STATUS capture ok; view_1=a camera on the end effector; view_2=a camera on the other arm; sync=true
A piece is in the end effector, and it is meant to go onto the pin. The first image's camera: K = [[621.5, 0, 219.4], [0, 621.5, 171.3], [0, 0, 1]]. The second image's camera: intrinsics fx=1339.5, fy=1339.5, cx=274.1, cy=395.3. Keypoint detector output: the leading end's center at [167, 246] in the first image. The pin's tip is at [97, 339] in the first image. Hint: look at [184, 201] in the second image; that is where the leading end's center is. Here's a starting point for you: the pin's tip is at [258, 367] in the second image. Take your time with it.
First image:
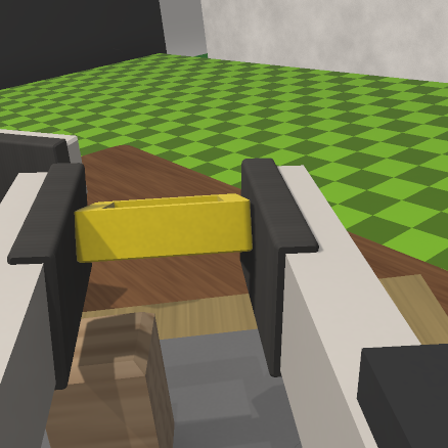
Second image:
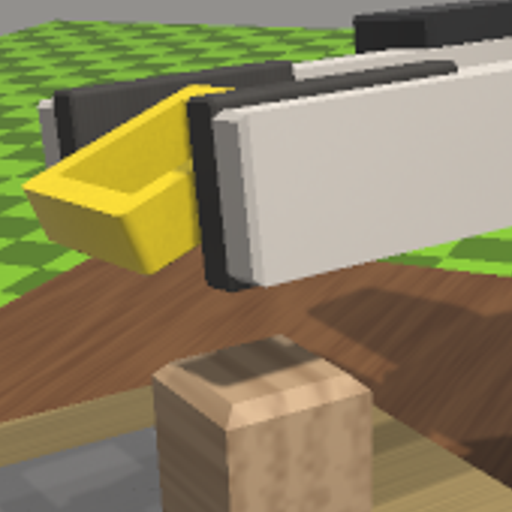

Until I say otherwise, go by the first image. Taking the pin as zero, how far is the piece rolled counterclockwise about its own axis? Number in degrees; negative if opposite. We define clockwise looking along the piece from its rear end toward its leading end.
+4.5
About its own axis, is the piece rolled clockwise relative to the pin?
No
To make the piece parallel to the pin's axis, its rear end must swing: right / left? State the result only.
Left
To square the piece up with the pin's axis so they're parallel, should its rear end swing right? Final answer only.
No
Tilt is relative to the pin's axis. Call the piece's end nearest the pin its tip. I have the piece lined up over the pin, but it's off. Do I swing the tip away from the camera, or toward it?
Away from the camera.
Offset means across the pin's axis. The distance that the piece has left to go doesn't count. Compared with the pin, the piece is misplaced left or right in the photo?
Right
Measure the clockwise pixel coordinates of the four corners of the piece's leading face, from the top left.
[75, 263], [99, 242], [237, 232], [253, 251]
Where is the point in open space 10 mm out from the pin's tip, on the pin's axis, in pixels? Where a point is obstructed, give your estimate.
[87, 292]
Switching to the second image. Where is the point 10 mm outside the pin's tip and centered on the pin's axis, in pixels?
[254, 288]
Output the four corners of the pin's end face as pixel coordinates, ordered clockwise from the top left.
[172, 361], [281, 334], [347, 373], [232, 404]
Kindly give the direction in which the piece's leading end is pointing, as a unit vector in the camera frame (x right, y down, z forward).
[0.35, 0.80, 0.49]
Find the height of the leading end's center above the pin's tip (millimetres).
17
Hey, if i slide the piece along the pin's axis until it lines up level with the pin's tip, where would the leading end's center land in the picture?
[192, 329]
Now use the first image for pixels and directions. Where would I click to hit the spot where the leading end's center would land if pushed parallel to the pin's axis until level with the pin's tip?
[180, 327]
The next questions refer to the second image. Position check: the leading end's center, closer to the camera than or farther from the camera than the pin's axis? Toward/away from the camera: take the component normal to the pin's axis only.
Farther
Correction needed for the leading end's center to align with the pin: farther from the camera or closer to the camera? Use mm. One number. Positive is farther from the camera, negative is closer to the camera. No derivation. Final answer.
-14
